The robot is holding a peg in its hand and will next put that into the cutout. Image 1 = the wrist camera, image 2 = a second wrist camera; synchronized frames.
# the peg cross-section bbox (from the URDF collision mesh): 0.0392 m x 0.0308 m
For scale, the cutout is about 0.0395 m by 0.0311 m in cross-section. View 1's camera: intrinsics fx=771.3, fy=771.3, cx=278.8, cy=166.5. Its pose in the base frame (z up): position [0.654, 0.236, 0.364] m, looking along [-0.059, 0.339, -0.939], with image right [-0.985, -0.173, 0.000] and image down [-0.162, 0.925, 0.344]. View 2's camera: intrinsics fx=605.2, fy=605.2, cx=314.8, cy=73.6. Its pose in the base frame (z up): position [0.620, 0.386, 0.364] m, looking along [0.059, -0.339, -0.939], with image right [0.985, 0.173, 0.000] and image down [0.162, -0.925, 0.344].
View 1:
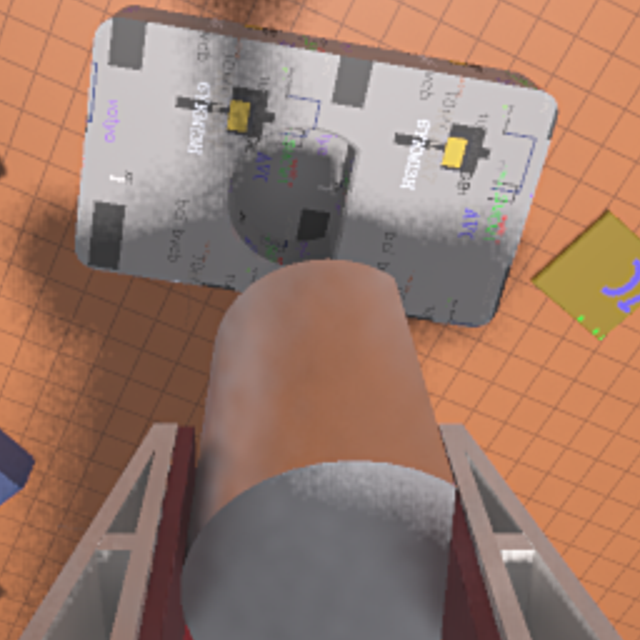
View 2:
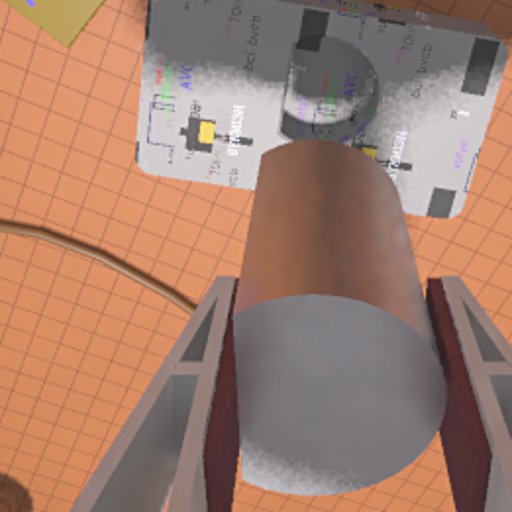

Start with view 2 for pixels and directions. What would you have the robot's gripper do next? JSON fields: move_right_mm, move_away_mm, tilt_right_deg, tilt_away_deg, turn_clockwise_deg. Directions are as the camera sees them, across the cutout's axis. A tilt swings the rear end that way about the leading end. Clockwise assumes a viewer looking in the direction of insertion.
{"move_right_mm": 2.1, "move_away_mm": -0.3, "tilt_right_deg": 0, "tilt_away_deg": 0, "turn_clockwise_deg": 10}
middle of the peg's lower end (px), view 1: [325, 360]
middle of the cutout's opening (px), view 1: [302, 201]
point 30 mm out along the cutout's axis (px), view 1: [305, 253]
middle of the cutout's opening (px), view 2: [320, 95]
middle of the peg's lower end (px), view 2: [314, 219]
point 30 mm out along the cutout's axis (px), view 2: [321, 134]
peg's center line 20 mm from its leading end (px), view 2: [313, 278]
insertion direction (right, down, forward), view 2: [0.00, -0.34, 0.94]
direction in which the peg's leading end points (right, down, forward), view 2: [0.00, -0.34, 0.94]
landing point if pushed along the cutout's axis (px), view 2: [314, 96]
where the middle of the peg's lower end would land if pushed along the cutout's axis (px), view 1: [310, 200]
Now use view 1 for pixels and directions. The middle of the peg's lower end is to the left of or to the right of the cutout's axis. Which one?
right
